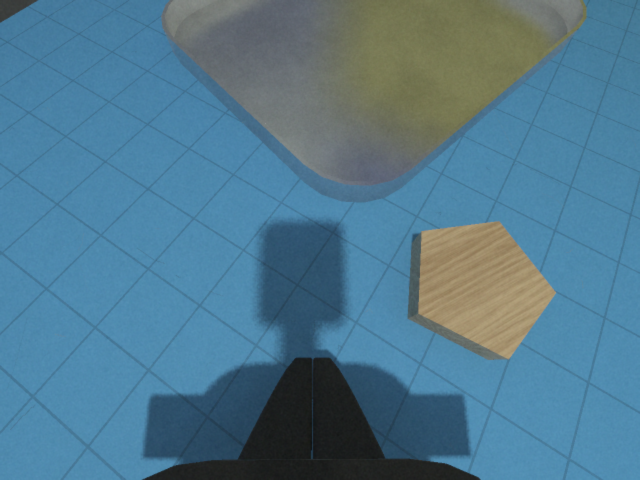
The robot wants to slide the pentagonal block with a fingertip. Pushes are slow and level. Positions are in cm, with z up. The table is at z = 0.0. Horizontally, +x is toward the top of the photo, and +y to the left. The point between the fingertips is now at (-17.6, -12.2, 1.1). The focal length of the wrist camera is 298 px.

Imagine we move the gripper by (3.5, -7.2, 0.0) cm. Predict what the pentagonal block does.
It slides along with almost no turn.

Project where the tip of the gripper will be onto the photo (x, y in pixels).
(465, 287)

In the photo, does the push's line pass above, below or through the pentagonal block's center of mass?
Through it

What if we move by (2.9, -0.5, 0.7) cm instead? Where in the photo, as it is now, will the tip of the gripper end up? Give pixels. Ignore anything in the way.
(323, 296)

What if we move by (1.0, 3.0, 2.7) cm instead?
(226, 339)

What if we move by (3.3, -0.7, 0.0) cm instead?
(328, 291)
